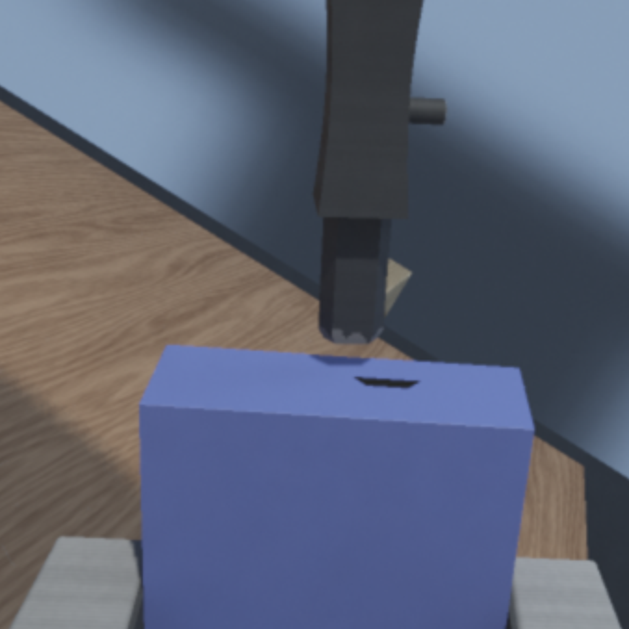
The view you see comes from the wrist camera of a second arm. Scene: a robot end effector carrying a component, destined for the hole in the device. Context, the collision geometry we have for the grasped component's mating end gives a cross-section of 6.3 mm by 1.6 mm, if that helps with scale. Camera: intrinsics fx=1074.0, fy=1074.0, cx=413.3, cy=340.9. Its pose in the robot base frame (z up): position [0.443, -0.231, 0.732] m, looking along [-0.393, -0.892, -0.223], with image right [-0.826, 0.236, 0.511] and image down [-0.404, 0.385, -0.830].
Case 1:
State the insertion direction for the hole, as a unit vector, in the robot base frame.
[-0.46, -0.03, -0.89]

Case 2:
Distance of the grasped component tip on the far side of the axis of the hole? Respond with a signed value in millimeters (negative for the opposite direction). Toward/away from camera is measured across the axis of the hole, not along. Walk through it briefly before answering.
Leading end at (351, 341), hole at (387, 383)
Gap along the axis ≈ 3.0 mm
Pushed straight in, it lands at (349, 369)
Its miss has a component of 11.0 px farther from the camera
Scale that way ≈ 4.6 px/mm
Offset = 11.0 / 4.6 = 2.4 mm
So: 2.4

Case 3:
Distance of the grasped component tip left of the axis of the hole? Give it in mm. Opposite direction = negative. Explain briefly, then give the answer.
Leading end at (351, 341), hole at (387, 383)
Gap along the axis ≈ 3.0 mm
Pushed straight in, it lands at (349, 369)
Its miss has a component of 38.8 px left
Scale that way ≈ 10.48 px/mm
Offset = 38.8 / 10.48 = 3.7 mm
So: 3.7

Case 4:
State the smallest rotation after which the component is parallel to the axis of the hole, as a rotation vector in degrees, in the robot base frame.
[0, 0, 0]

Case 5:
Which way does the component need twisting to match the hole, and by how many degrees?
Clockwise, 8°

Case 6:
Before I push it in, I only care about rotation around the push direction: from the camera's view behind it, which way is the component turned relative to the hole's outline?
Counterclockwise

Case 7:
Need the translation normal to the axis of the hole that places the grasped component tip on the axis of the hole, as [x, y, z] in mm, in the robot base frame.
[-2.8, 3.2, 1.3]

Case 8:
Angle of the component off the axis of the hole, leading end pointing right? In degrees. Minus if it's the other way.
0

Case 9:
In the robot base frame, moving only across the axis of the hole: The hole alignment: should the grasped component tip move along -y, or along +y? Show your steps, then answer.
Move right ≈ 3.7 mm, along [-0.87, 0.23, 0.44]
Move farther from the camera ≈ -2.4 mm, along [-0.19, -0.97, 0.13]
y: 3.7 × 0.23 + -2.4 × -0.97 = 3.2 mm
So: +y

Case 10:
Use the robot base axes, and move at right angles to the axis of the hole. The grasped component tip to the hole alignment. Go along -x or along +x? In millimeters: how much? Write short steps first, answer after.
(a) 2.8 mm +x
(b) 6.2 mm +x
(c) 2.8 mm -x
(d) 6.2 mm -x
Move right ≈ 3.7 mm, along [-0.87, 0.23, 0.44]
Move farther from the camera ≈ -2.4 mm, along [-0.19, -0.97, 0.13]
x: 3.7 × -0.87 + -2.4 × -0.19 = -2.8 mm
So: c
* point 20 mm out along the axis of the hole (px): (403, 177)
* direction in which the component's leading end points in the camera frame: [-0.08, 0.91, 0.41]
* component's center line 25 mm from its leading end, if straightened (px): (367, 76)
